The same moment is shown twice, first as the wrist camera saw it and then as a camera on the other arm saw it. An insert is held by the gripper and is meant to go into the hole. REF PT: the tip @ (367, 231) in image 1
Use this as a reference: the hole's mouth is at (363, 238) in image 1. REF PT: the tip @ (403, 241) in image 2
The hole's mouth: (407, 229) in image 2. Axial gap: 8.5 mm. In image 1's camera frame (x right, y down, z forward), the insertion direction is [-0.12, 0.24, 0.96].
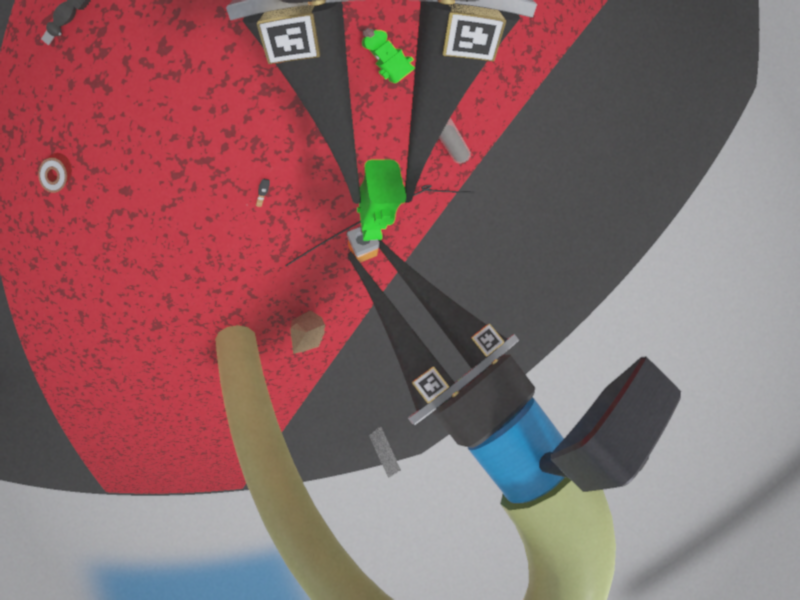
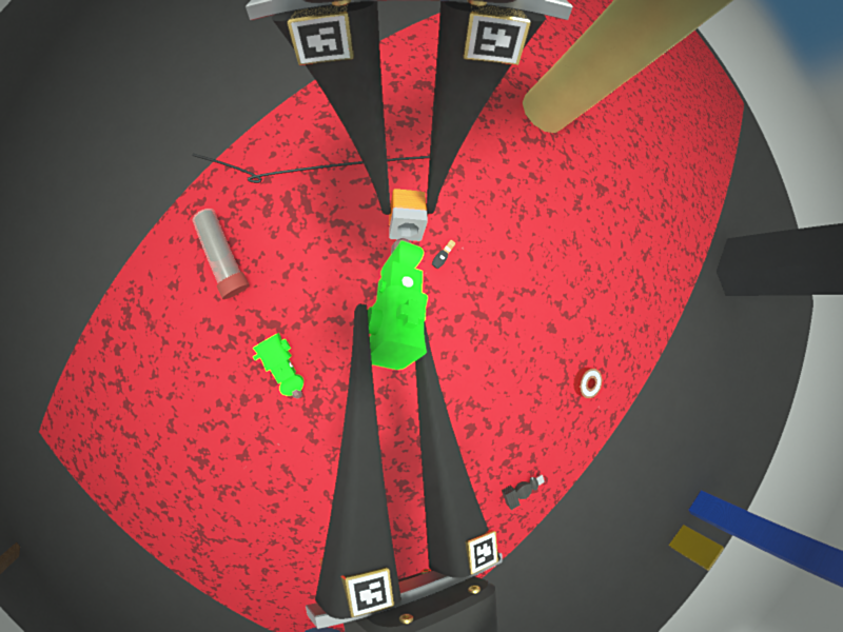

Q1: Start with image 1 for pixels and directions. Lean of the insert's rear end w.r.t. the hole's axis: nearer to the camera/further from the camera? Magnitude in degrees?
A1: 1° nearer
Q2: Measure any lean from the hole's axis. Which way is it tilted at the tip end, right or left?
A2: left
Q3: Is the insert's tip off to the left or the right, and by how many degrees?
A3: The left, 6°
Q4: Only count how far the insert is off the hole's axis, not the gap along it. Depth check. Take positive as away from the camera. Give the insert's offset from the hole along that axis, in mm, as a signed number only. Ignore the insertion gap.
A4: +1.3
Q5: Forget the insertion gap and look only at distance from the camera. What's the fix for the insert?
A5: Move it toward the camera.
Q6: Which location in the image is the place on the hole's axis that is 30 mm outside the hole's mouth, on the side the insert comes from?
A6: (364, 218)
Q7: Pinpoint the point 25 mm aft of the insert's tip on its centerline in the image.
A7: (372, 215)
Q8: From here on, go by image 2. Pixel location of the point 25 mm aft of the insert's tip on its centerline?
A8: (399, 279)
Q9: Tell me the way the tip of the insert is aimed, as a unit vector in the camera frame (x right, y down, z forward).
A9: [0.04, -0.87, 0.48]
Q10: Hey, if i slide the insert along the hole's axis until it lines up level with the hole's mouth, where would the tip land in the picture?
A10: (402, 229)
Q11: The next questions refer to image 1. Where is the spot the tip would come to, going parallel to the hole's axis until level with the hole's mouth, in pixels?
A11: (366, 236)
